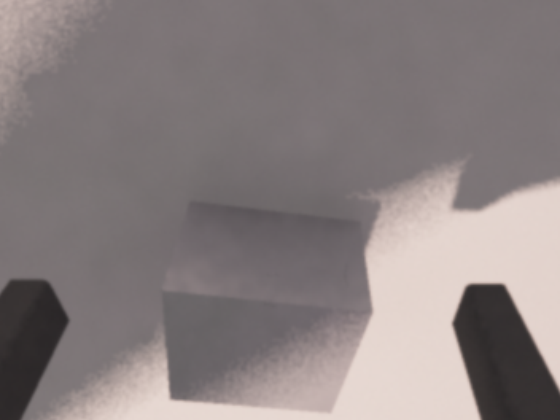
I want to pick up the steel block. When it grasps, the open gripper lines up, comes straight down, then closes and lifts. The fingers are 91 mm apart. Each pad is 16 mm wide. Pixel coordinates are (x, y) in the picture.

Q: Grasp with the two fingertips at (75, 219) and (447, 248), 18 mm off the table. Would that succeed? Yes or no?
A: No
